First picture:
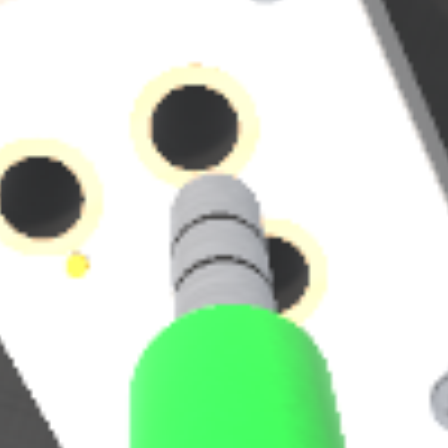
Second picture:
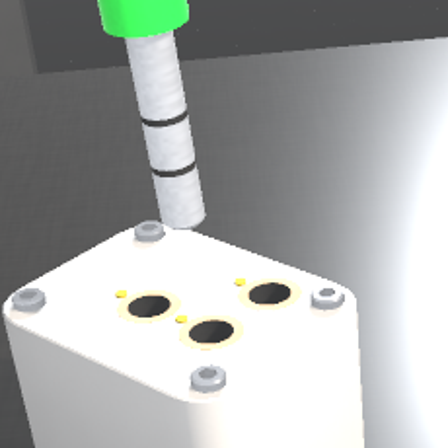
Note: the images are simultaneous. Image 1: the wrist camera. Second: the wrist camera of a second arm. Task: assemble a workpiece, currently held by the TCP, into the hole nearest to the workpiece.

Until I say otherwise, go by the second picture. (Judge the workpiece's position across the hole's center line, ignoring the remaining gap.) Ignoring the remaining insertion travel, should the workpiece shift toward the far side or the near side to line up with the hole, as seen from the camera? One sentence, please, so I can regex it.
It should shift toward the far side.
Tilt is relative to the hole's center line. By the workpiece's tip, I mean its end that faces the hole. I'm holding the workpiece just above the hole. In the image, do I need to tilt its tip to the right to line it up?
No
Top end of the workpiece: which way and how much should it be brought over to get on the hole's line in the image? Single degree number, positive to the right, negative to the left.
2.4°
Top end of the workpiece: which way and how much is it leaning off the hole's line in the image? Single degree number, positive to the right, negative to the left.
-2.4°
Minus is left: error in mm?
-2 mm
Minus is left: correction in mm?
2 mm
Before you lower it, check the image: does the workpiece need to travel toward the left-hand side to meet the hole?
No
